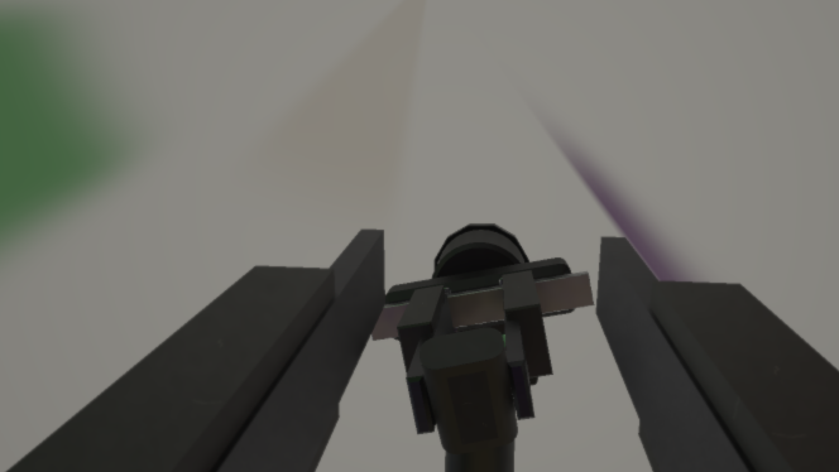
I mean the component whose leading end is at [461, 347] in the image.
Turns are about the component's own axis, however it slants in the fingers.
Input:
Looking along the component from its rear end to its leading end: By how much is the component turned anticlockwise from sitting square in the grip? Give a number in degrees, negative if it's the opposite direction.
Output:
-6

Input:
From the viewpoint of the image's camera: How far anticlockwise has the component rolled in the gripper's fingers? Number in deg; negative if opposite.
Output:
6
